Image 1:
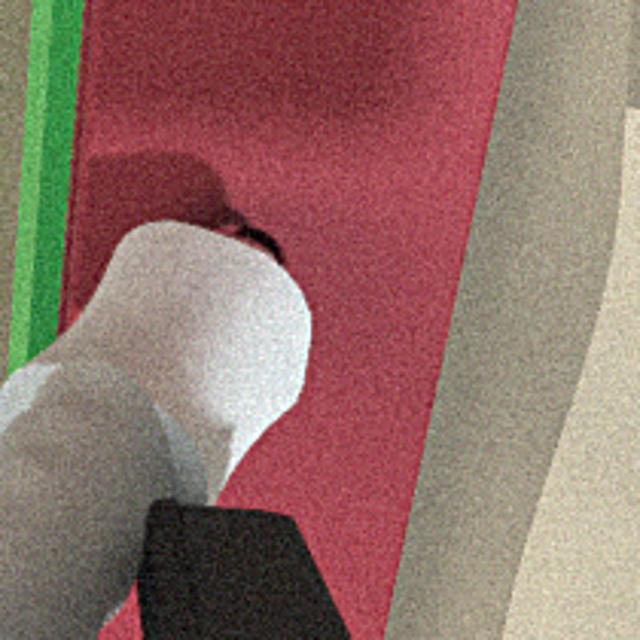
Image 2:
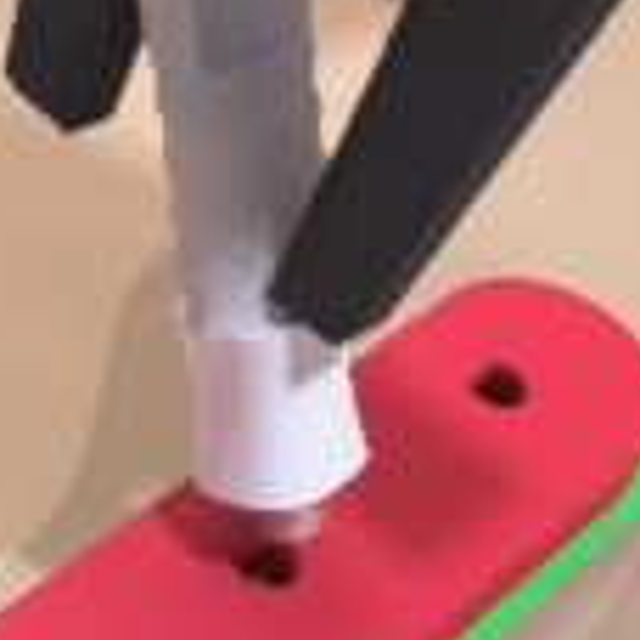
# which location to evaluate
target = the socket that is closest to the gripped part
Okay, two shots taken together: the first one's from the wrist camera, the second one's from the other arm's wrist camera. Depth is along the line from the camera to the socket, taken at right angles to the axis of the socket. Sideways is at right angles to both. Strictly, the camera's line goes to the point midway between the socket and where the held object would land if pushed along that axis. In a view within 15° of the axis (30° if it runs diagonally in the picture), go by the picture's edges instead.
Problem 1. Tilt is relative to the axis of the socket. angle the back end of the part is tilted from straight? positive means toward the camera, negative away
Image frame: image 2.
-11°
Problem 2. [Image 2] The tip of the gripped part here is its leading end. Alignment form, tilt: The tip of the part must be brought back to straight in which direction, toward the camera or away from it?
The tip must be brought back 11° away from the camera.
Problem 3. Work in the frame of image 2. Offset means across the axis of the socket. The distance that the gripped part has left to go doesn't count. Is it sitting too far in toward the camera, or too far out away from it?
Too far out away from it
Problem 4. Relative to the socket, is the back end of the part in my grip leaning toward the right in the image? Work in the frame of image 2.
No
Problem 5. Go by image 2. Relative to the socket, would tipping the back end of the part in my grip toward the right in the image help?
Yes
